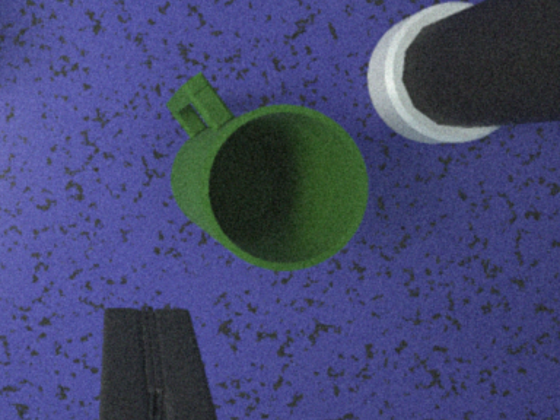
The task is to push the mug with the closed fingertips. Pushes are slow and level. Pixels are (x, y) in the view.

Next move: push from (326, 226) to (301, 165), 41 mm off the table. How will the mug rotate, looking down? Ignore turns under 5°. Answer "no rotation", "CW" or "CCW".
CCW
